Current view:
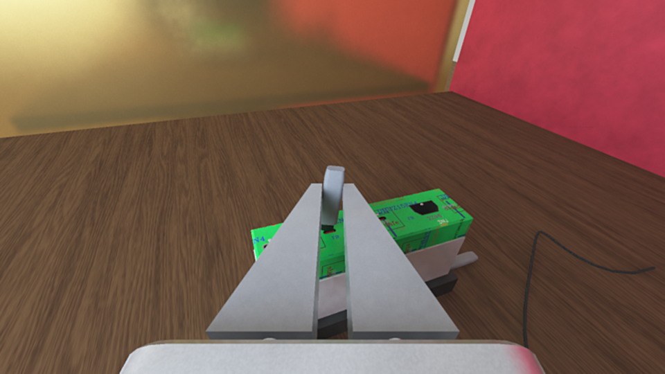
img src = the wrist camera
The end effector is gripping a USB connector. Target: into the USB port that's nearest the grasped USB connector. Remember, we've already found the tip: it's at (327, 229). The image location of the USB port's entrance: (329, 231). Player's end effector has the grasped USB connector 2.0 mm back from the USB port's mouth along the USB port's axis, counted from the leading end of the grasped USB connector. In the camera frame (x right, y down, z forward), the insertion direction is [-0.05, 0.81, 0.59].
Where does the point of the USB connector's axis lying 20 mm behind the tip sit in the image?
(330, 206)

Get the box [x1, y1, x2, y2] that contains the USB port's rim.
[323, 228, 335, 234]

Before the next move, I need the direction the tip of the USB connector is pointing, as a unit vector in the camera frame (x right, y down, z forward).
[-0.12, 0.81, 0.58]

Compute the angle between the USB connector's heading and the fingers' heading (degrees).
91

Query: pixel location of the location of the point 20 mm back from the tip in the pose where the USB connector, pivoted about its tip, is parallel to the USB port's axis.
(328, 206)

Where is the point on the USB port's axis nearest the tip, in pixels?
(329, 229)

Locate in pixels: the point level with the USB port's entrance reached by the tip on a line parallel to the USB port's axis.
(326, 231)

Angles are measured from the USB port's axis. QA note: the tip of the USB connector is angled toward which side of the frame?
Left

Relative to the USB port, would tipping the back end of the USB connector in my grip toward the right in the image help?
No

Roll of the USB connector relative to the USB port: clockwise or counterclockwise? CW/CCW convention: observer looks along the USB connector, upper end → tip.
clockwise

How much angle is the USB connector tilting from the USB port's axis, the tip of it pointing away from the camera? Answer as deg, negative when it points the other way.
-1

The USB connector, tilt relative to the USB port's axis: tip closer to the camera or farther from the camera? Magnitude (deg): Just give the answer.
1° closer
